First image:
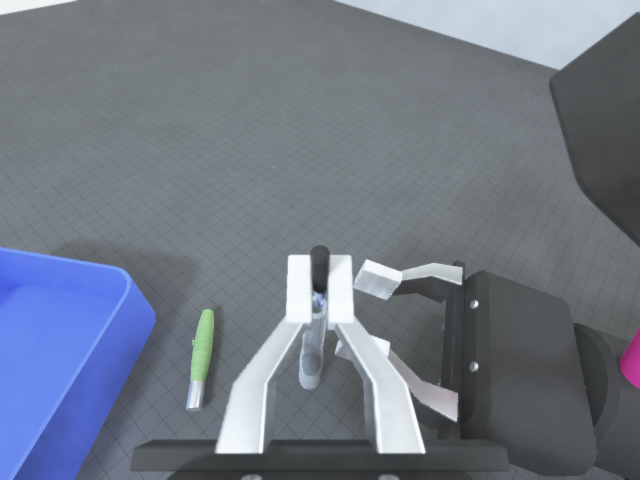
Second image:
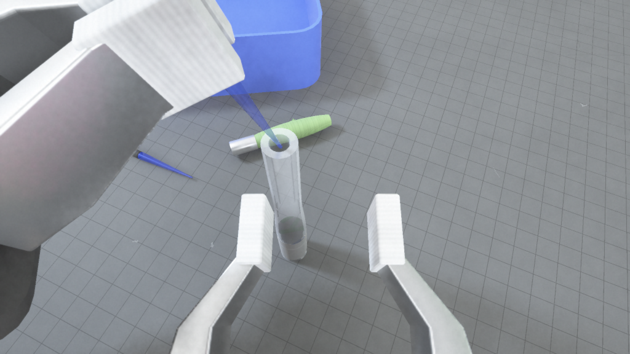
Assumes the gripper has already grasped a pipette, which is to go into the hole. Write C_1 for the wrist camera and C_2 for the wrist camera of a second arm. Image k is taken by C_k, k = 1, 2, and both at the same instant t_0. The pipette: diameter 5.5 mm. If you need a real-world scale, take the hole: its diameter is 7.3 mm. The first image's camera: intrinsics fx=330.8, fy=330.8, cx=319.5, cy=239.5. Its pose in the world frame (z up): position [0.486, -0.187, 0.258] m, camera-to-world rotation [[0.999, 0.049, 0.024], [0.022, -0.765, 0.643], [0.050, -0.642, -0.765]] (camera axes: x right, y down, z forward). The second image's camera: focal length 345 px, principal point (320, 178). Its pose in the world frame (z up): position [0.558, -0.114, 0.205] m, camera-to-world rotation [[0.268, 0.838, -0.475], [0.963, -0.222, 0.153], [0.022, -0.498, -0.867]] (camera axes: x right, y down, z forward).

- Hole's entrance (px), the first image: (315, 306)
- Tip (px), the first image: (320, 306)
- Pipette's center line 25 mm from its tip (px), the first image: (320, 296)
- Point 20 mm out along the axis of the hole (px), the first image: (317, 285)
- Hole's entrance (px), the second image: (279, 142)
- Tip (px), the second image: (280, 147)
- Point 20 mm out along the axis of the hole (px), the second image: (273, 101)
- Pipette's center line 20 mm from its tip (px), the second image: (252, 110)
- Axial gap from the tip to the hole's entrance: 0.3 mm
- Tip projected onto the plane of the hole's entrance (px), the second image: (280, 147)
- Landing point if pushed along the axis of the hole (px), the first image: (319, 306)
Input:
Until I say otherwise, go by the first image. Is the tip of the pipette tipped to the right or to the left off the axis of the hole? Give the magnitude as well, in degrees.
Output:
1° right
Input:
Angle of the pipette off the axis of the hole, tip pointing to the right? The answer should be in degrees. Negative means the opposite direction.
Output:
1
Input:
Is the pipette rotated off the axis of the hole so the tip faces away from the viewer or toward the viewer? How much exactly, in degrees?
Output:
19° away
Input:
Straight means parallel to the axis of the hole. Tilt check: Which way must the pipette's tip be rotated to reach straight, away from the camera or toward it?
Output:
The tip must be rotated 19° toward the camera.
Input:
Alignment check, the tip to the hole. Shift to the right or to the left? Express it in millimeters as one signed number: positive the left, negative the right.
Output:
2.0
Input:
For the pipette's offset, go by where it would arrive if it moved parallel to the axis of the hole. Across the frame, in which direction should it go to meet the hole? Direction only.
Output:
left
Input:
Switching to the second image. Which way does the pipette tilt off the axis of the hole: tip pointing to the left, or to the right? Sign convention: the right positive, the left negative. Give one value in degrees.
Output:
19
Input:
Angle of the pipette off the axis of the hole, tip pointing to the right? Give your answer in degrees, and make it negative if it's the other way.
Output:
19
